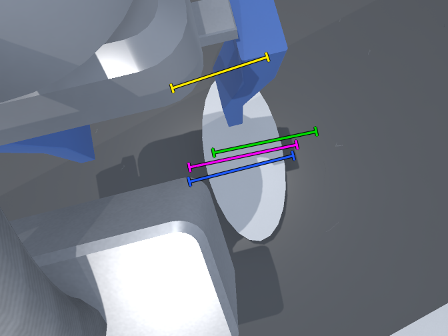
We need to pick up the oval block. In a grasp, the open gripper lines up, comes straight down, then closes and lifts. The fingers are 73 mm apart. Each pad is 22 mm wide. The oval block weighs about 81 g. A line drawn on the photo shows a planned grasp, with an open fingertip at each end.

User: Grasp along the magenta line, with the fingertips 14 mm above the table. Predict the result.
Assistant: It's held firmly, and lifts cleanly.
